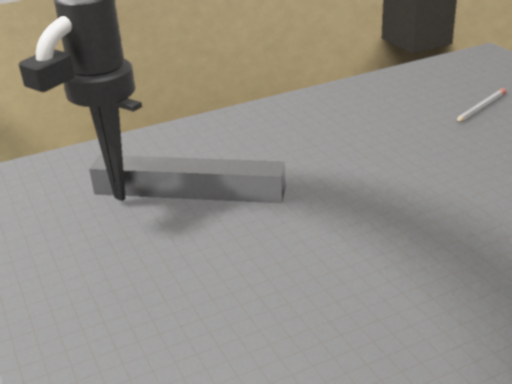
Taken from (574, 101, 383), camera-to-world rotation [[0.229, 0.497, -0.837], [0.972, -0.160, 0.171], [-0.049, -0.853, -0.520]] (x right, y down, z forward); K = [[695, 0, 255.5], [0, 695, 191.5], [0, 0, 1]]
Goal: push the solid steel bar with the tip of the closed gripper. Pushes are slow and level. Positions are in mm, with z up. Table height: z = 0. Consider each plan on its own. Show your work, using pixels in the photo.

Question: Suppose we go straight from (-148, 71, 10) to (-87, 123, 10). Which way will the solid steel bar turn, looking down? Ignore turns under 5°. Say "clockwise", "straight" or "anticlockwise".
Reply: Center of mass: (188, 178)
Path: (100, 161) to (152, 179)
Looking along the push, its line passes 15 mm right of the center of mass.
Pushing on the right turns it counterclockwise.
Answer: anticlockwise

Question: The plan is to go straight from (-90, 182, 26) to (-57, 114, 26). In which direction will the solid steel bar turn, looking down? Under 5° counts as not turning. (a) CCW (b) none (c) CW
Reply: Center of mass: (188, 178)
Path: (204, 156) to (144, 181)
Looking along the push, its line passes 12 mm right of the center of mass.
Pushing on the right turns it counterclockwise.
Answer: a

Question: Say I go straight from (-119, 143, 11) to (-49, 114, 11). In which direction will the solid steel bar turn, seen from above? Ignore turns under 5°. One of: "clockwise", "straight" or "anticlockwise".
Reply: Center of mass: (188, 178)
Path: (167, 161) to (147, 197)
Looking along the push, its line passes 35 mm right of the center of mass.
Pushing on the right turns it counterclockwise.
Answer: anticlockwise

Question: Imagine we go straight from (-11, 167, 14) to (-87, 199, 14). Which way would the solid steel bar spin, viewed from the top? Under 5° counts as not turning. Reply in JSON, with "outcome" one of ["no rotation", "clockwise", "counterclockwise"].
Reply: Center of mass: (188, 178)
Path: (203, 205) to (220, 165)
Looking along the push, its line passes 28 mm right of the center of mass.
Pushing on the right turns it counterclockwise.
Answer: {"outcome": "counterclockwise"}

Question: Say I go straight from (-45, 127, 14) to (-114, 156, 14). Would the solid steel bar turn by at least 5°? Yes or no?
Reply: Center of mass: (188, 178)
Path: (159, 194) to (178, 159)
Looking along the push, its line passes 22 mm left of the center of mass.
Pushing on the left turns it clockwise.
Answer: Yes

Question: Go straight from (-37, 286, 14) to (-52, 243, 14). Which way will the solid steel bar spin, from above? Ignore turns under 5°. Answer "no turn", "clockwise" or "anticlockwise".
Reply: Center of mass: (188, 178)
Path: (310, 174) to (267, 174)
Looking along the push, its line passes 14 mm right of the center of mass.
The fingertip meets that side 52° from head-on, so it slides along it, and the force ends up near the center of mass.
Answer: no turn

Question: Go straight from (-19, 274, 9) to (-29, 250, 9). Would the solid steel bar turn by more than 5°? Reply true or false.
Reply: Center of mass: (188, 178)
Path: (304, 188) to (279, 187)
The line of the push goes through the center of mass.
That leaves almost no lever to turn it.
Answer: false

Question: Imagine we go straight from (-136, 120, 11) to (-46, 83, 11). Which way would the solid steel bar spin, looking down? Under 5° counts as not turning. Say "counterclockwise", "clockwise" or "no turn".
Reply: Center of mass: (188, 178)
Path: (145, 158) to (116, 204)
Looking along the push, its line passes 63 mm right of the center of mass.
Pushing on the right turns it counterclockwise.
Answer: counterclockwise
